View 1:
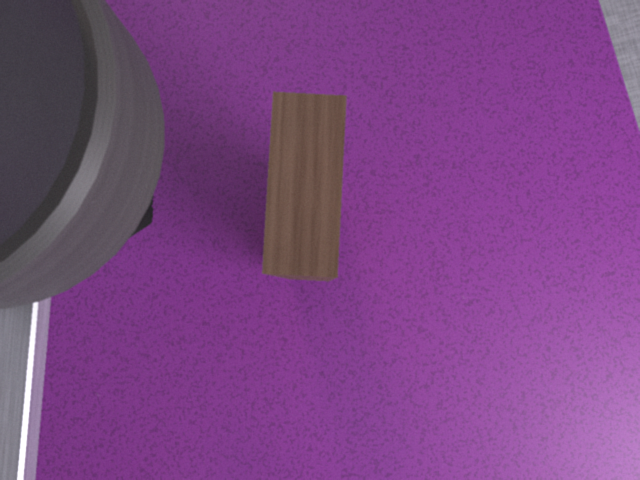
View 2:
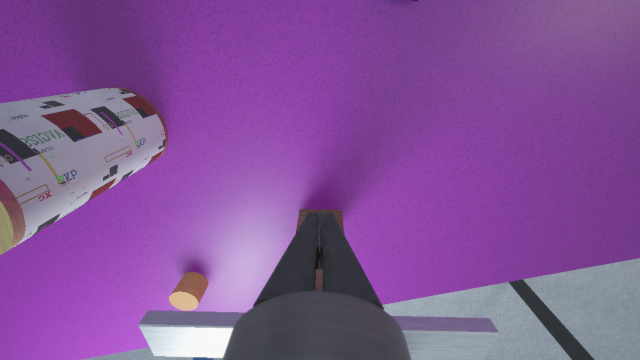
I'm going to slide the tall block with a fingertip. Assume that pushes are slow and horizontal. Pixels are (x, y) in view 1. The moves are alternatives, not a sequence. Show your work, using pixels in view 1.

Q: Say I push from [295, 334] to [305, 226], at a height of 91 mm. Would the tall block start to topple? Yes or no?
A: Center of mass: [309, 215]
The push is 91 mm up, and the edge of the base is 21 mm past the center of mass.
Tipping takes table friction over about 0.2, and most tables have more.
Answer: Yes

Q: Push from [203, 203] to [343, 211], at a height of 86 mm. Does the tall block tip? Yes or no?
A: Center of mass: [309, 215]
The push is 86 mm up, and the edge of the base is 9 mm past the center of mass.
Tipping takes table friction over about 0.1, and most tables have more.
Answer: Yes
